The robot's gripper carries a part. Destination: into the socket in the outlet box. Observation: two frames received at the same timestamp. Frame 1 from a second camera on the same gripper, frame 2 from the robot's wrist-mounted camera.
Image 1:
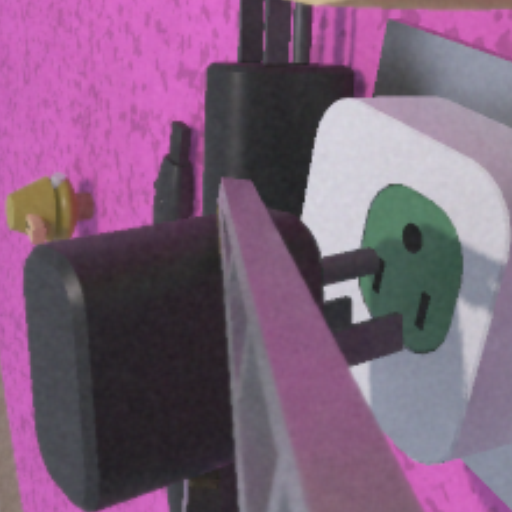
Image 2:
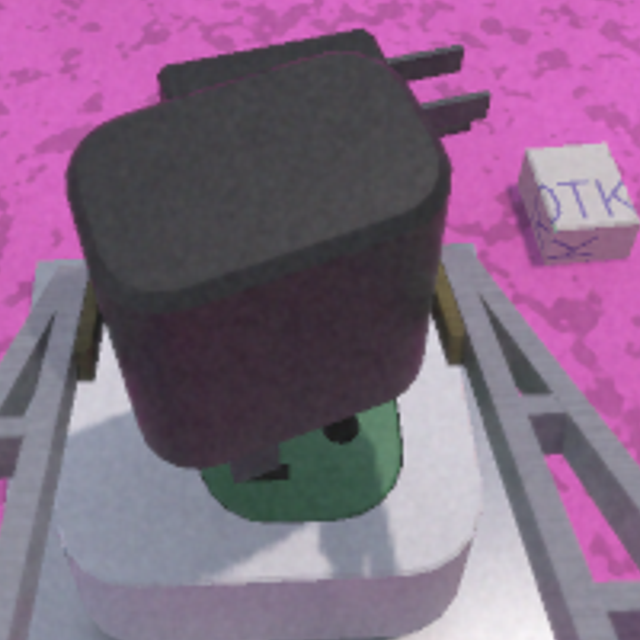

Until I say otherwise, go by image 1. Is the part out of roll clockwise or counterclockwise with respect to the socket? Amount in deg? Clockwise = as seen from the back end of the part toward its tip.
17 degrees counterclockwise
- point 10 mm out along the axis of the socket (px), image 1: (360, 273)
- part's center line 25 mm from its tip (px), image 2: (269, 328)
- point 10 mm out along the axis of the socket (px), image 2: (299, 391)
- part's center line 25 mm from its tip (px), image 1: (256, 323)
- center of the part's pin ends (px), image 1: (374, 292)
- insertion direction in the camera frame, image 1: [0.90, -0.04, 0.44]

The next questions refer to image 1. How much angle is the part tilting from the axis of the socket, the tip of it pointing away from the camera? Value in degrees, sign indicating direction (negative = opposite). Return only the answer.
3

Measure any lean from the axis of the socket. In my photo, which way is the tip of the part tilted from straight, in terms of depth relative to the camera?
Away from the camera
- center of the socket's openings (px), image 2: (298, 427)

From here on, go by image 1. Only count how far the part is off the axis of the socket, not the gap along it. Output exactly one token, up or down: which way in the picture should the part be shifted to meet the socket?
up

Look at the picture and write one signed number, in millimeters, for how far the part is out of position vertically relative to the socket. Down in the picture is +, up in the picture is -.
+4 mm
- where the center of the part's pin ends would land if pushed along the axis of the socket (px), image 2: (276, 439)

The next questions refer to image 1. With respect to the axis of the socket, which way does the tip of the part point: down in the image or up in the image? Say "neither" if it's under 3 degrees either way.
up
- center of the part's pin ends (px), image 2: (276, 413)
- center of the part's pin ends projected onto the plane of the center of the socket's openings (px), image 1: (407, 287)
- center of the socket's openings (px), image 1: (405, 267)
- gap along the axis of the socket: 7 mm
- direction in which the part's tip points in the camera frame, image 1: [0.86, -0.10, 0.51]

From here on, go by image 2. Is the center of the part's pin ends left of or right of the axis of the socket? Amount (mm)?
3 mm left

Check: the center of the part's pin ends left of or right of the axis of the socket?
left
